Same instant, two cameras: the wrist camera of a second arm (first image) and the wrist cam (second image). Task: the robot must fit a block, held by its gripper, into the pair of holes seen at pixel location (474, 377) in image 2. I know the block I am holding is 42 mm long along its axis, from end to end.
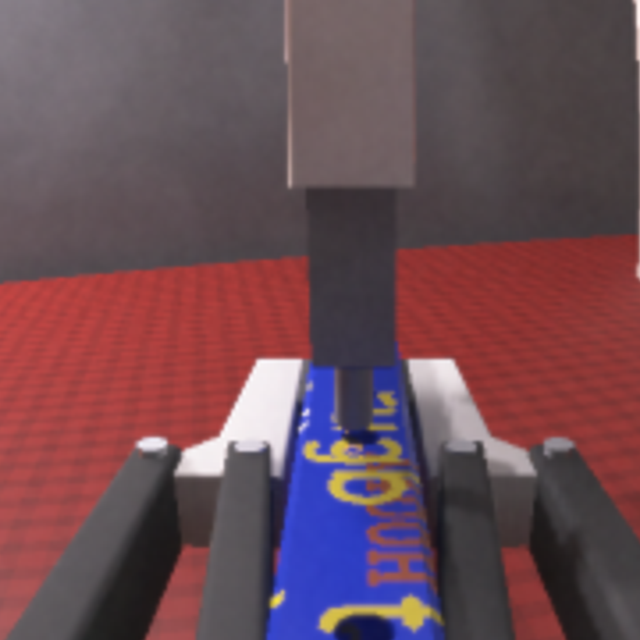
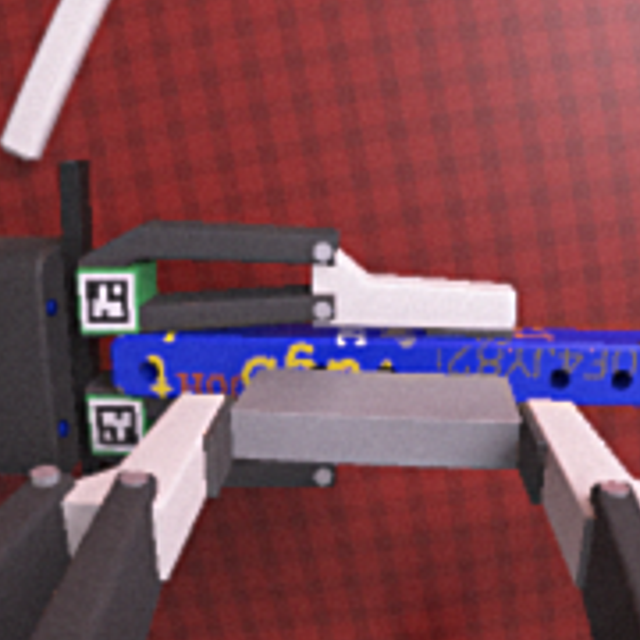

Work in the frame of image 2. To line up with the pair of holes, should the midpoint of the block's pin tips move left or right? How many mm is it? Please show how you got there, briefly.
Leading end at (384, 379), pair of holes at (474, 377)
Gap along the axis ≈ 5.7 mm
Pushed straight in, it lands at (383, 372)
Its miss has a component of 87.6 px left
Scale that way ≈ 3.88 px/mm
Offset = 87.6 / 3.88 = 22.6 mm
Final answer: 22.6 mm right
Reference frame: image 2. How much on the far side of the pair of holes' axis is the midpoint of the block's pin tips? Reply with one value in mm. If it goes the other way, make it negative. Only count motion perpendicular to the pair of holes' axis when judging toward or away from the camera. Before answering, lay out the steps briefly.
Image 2: leading end at (384, 379), pair of holes at (474, 377)
Image 1: leading end at (354, 362), pair of holes at (360, 351)
Let g be the gap along the axis, d the offset away from image 2's camera, and s the offset to the right in image 2
s ≈ -22.6 mm
In image 2 it looks -7.5 mm out along the axis: 0.32 g + 0.93 d + 0.16 s = -7.5
In image 1 it looks -1.9 mm out along the axis: 0.95 g + 0.07 d + 0.31 s = -1.9
Solving: g = 5.8 mm, d = -6.2 mm
Final answer: -6.2
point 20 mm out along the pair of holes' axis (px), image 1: (360, 249)
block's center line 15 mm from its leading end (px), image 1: (353, 274)
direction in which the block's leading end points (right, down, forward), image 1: [0.01, 0.95, 0.33]
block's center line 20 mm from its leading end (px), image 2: (379, 405)
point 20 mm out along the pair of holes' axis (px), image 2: (483, 403)
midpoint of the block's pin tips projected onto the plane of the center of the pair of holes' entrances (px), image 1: (354, 395)
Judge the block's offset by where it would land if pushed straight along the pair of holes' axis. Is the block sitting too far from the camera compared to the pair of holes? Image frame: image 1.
No
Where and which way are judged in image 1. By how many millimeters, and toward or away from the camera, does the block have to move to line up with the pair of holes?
23.4 mm away from the camera.
